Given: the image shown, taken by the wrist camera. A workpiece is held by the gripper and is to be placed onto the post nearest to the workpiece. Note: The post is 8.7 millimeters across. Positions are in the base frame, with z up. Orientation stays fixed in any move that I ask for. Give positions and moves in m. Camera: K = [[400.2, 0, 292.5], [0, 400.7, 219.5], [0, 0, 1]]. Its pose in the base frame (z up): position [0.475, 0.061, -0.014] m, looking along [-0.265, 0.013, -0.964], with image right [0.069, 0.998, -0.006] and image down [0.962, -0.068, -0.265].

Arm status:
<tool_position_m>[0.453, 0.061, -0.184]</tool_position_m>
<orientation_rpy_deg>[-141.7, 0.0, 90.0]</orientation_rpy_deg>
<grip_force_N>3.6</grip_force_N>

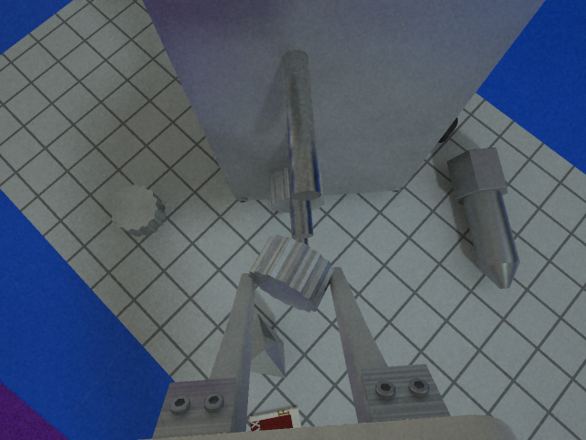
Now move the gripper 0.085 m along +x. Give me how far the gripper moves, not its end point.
[0.085, 0.000, 0.000]
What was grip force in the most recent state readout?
3.6 N
